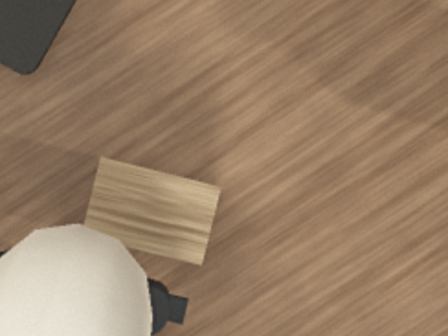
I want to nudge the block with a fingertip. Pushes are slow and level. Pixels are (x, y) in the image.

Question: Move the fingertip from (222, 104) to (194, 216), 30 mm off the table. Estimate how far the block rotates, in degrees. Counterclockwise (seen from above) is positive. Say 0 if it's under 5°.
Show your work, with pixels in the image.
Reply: In the image, it goes mostly down.
The center of mass is at (151, 210).
The push's line passes right of the center of mass.
Pushing down, right of the center of mass, turns it clockwise.
Answer: -27
